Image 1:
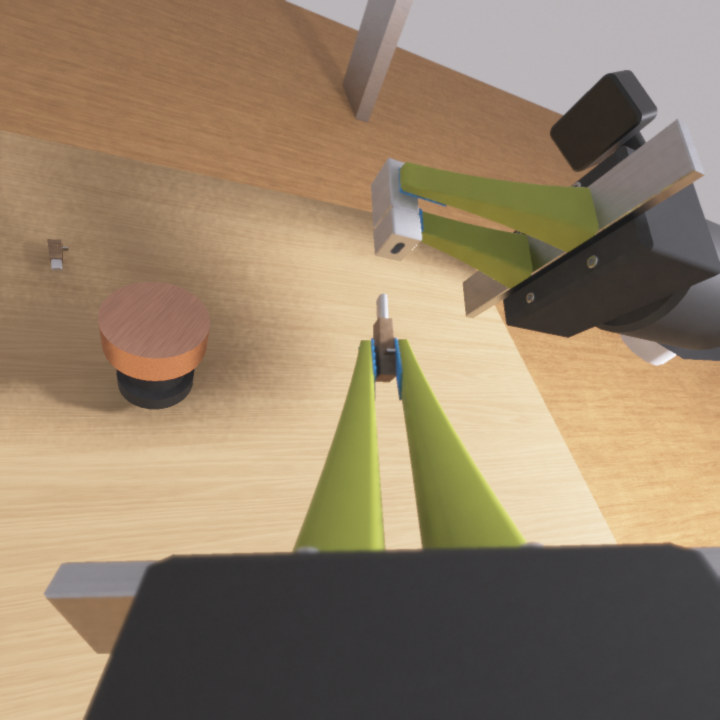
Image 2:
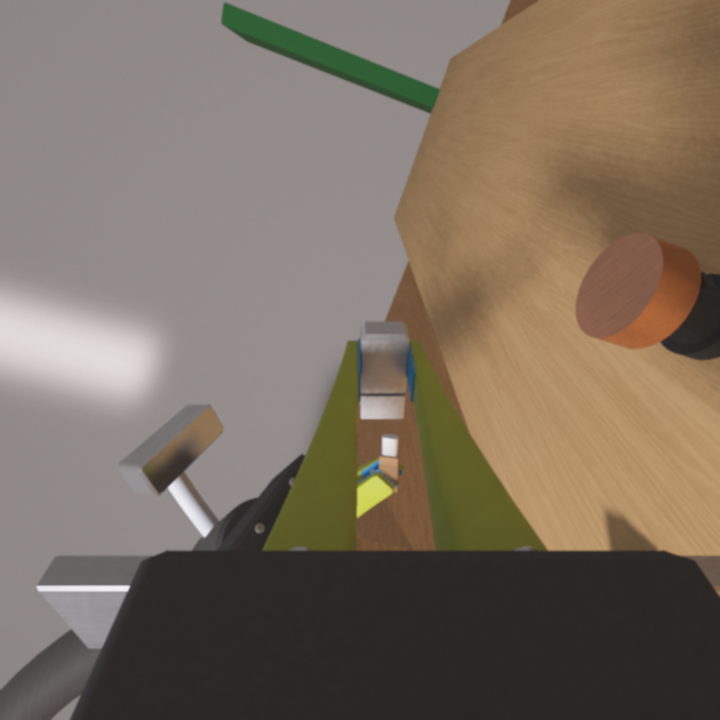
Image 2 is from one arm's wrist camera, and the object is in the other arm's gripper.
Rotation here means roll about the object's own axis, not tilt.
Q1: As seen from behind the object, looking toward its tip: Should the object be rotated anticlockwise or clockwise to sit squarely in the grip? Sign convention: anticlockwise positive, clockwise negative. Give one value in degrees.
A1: 14
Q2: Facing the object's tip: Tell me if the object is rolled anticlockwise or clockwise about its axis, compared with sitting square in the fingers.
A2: anticlockwise
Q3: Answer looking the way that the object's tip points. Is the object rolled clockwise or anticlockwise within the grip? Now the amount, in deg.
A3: 14° clockwise
